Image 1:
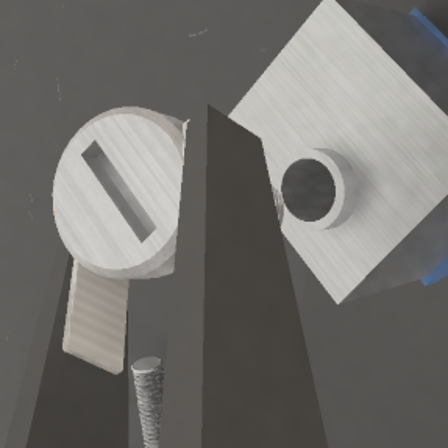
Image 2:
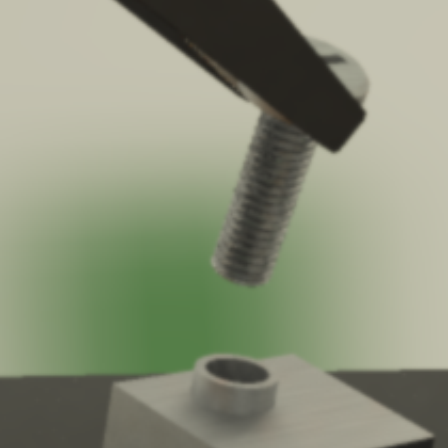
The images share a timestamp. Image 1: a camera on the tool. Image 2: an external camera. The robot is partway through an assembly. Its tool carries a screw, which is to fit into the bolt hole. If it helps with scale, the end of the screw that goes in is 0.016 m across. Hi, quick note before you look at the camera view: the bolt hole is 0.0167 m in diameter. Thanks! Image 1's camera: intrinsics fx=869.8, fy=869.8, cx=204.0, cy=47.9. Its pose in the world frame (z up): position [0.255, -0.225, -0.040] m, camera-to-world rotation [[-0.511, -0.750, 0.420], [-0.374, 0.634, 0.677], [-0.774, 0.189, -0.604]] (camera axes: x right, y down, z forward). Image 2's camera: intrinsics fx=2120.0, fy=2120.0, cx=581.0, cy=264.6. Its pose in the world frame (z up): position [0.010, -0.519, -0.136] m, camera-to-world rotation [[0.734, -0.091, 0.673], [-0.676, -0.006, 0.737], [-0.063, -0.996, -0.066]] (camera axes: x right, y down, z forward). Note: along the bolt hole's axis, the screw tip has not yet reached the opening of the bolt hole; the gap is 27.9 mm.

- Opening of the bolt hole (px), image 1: [307, 189]
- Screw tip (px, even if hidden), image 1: [254, 211]
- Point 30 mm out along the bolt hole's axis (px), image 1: [242, 196]
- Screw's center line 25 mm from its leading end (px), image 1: [208, 203]
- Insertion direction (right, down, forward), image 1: [0.61, 0.08, 0.79]
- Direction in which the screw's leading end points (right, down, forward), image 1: [0.45, 0.22, 0.87]
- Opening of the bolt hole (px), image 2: [237, 370]
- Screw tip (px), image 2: [240, 270]
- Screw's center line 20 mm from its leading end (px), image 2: [263, 204]
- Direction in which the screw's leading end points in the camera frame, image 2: [-0.35, 0.82, 0.45]
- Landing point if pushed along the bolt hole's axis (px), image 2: [223, 371]
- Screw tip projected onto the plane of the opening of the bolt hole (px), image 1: [314, 203]
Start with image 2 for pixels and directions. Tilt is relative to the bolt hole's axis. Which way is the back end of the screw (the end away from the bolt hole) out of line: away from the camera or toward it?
Toward it
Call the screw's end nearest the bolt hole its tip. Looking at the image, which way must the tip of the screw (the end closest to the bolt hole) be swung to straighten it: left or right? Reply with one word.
right
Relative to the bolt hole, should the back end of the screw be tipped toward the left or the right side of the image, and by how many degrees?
Toward the left side, 7.5 degrees
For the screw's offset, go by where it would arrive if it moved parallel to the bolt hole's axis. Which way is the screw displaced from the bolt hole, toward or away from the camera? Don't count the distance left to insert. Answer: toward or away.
toward
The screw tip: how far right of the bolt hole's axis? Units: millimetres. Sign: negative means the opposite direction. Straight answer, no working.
-3.6
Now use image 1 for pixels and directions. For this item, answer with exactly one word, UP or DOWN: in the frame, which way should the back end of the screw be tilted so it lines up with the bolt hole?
DOWN
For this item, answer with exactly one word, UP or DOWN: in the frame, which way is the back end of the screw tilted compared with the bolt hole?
UP
